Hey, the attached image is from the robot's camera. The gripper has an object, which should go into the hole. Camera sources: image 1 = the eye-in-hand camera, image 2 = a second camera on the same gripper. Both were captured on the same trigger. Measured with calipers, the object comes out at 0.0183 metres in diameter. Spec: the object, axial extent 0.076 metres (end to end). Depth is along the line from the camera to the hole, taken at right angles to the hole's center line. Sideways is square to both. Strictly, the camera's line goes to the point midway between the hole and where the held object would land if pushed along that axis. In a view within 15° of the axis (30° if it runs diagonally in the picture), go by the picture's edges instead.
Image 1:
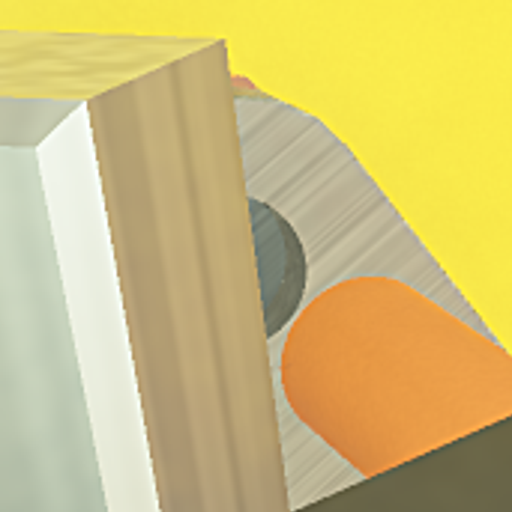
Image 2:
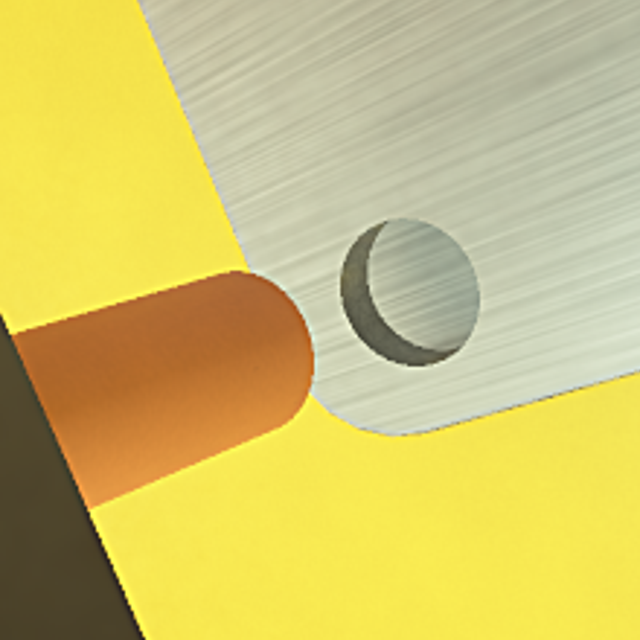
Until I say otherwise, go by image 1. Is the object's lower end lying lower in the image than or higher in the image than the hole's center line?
lower
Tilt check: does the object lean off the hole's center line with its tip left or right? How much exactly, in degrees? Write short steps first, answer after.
Tip at (364, 360)
10 mm back along its center line: (409, 394)
If it were straight, that would be at (403, 389)
The difference has a component of 5.1 px right
At about 9.53 px/mm, that's 5.1 / 9.53 = 0.5 mm
Its rear end leans asin(0.5 / 10) = 3° that way, so its tip points left
Final answer: 3 deg left
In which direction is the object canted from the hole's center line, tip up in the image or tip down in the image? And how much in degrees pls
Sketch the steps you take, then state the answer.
Tip at (364, 360)
10 mm back along its center line: (409, 394)
If it were straight, that would be at (403, 389)
The difference has a component of 6.5 px down in the image
At about 9.28 px/mm, that's 6.5 / 9.28 = 0.7 mm
Its rear end leans asin(0.7 / 10) = 4° that way, so its tip points up in the image
Final answer: 4 deg up
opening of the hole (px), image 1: (228, 273)
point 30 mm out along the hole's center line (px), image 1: (322, 346)
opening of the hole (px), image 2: (407, 293)
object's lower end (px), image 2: (243, 353)
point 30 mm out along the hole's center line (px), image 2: (282, 364)
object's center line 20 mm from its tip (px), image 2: (128, 394)
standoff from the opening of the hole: 33.0 mm
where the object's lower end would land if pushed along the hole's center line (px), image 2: (385, 277)
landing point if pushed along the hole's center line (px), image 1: (258, 279)
